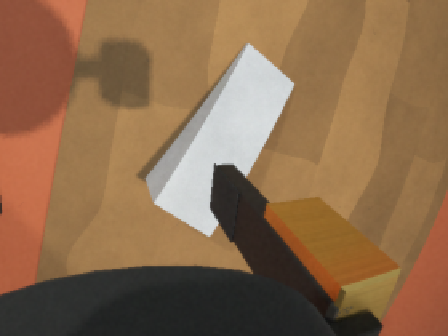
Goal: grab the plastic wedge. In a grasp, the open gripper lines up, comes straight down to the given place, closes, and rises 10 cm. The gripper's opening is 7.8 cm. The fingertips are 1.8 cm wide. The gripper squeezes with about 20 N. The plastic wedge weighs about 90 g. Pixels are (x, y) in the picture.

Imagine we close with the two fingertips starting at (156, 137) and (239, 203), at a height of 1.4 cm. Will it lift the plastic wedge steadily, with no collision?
Yes.
